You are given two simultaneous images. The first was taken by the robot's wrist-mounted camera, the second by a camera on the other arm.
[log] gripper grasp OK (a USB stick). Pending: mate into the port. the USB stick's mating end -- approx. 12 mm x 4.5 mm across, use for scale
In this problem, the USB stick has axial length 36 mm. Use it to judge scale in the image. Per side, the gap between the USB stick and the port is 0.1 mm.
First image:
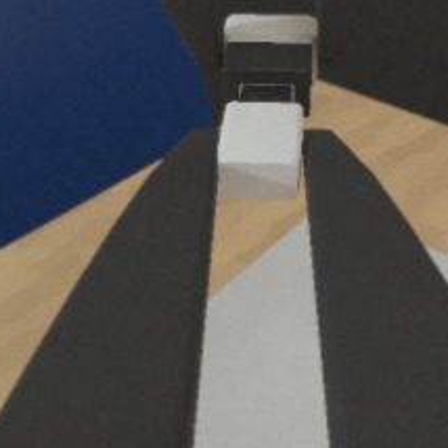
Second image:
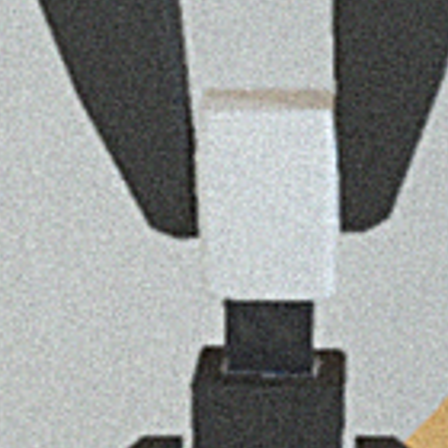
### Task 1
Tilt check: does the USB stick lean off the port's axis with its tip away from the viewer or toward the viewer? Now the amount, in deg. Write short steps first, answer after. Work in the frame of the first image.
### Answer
If it were straight, the USB stick would be seen about 33° from end-on
It's seen about 29° from end-on
Its rear end leans 33 - 29 = 4° toward the viewer, so its tip points away from the viewer
Answer: away, 4°

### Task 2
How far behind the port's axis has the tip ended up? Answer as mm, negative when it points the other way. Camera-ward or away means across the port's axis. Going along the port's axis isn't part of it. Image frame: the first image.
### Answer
0.0

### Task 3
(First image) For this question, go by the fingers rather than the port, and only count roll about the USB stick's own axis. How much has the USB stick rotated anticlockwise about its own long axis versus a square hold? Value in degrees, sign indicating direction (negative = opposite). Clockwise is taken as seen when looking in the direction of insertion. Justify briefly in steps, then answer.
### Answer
Across its tip, its midline runs from (242, 93) to (292, 95)
Square in the fingers, that would run from (242, 93) to (292, 95)
So it's rolled about 0°
Answer: 0
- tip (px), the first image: (267, 94)
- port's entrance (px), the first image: (266, 93)
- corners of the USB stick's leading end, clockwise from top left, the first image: (241, 85), (292, 86), (291, 103), (242, 102)
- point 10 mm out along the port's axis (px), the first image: (264, 117)
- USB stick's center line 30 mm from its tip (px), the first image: (259, 164)
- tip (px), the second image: (270, 364)
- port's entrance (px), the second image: (270, 366)
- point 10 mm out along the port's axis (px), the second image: (270, 297)
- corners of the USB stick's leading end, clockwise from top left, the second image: (228, 355), (314, 357), (313, 373), (225, 371)
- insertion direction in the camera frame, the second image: [0.00, 0.87, 0.50]
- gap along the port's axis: 0.3 mm
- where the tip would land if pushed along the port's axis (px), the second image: (270, 366)
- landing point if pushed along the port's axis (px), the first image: (267, 93)
